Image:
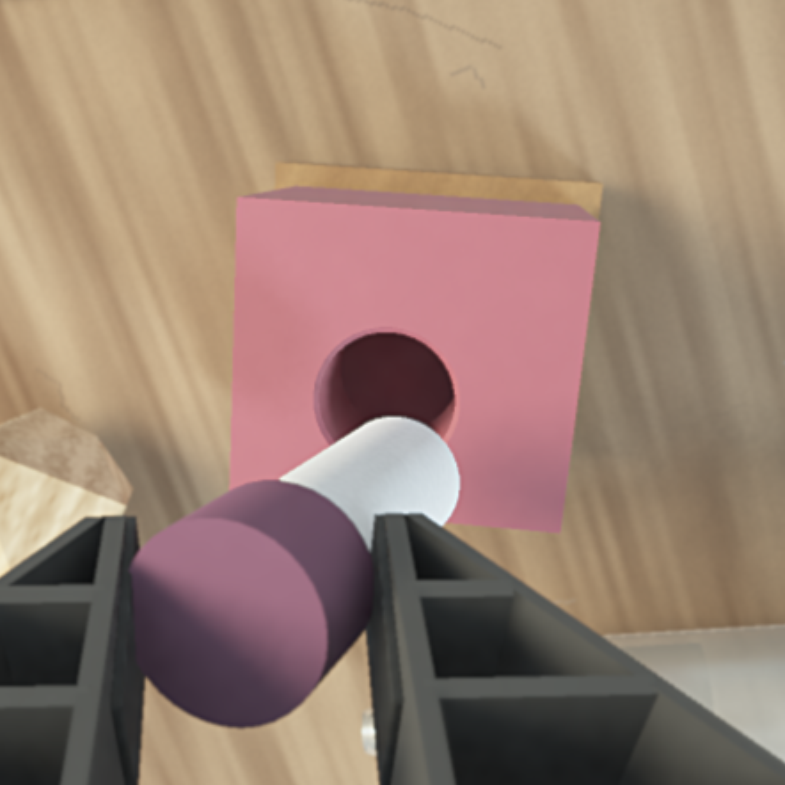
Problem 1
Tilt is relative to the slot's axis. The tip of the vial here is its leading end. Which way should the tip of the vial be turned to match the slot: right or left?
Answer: Left
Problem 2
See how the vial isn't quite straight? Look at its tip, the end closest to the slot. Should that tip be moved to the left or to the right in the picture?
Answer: Left
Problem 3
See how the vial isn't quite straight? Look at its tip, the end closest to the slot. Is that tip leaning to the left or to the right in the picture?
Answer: Right
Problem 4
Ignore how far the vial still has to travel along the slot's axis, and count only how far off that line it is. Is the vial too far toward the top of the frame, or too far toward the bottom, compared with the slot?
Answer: Too far toward the bottom
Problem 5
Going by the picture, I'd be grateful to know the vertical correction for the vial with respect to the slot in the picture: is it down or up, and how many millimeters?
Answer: Up, 6 mm
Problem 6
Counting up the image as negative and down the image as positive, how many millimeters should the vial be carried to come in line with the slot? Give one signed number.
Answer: -6 mm
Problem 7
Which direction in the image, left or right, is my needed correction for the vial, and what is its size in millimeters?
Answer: Left, 3 mm
